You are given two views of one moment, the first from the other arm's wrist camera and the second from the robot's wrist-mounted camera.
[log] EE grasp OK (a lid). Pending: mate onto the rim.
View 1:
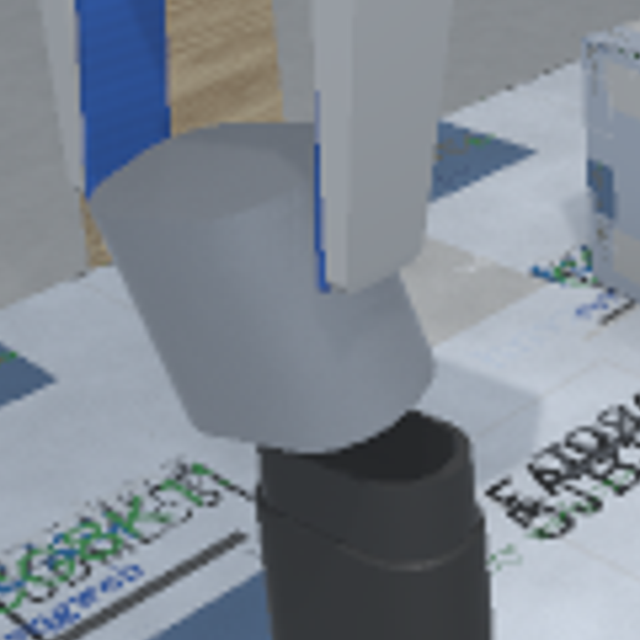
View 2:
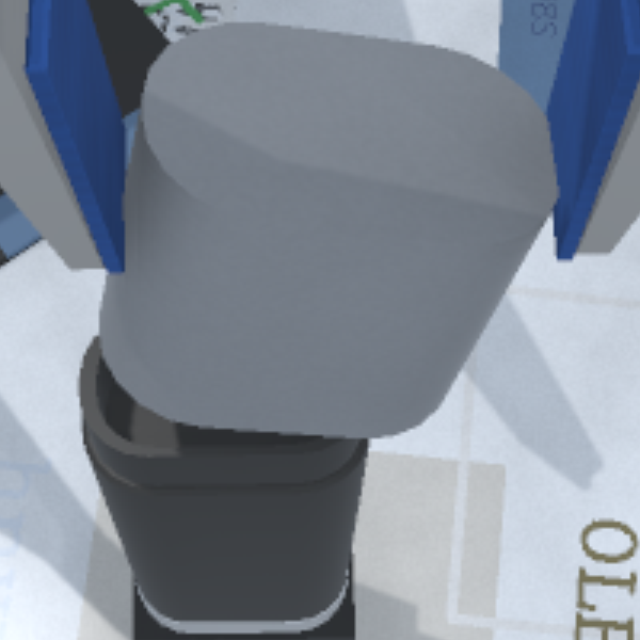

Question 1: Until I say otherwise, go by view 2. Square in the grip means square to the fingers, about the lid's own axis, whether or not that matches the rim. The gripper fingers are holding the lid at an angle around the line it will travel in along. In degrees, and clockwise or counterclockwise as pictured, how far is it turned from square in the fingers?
2 degrees, counterclockwise
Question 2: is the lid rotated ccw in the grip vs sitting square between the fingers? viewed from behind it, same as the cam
yes
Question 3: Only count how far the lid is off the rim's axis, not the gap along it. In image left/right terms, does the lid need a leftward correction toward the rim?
Yes
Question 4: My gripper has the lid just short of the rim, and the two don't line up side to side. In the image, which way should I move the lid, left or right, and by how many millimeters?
Left, 6.0 mm
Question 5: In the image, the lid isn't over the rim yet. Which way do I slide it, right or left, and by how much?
Left, 6.0 mm
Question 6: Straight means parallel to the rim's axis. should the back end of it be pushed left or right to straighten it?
left
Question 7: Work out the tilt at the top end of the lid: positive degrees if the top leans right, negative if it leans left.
+13°
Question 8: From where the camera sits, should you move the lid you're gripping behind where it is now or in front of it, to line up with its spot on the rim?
In front
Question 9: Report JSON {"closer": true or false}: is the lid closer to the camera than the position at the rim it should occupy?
{"closer": false}
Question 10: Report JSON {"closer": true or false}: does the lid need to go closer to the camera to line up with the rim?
{"closer": true}
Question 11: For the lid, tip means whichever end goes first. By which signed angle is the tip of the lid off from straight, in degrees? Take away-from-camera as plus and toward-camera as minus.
-10°
